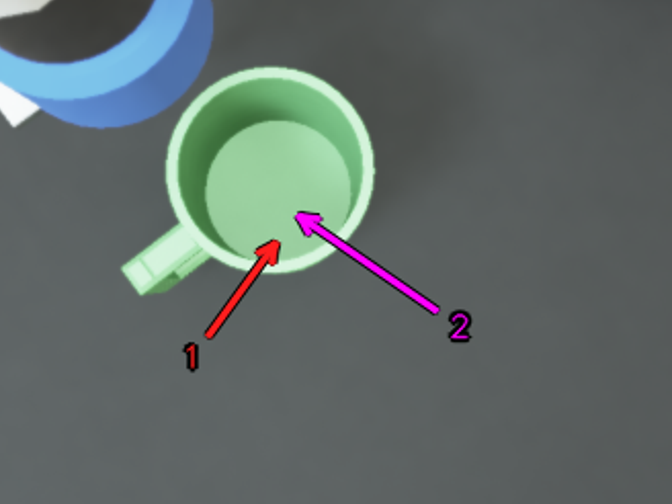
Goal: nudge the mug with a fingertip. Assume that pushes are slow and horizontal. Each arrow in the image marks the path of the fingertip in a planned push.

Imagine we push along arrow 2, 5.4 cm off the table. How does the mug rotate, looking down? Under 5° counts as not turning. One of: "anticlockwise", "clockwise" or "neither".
neither
